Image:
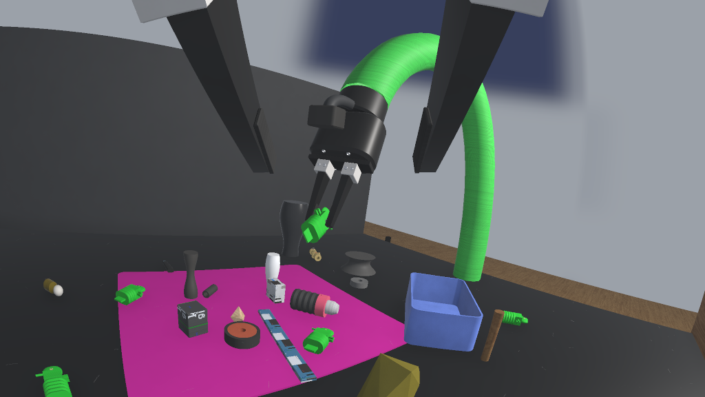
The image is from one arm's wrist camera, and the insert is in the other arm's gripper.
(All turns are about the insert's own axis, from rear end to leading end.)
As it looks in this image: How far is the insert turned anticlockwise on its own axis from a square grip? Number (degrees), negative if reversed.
20
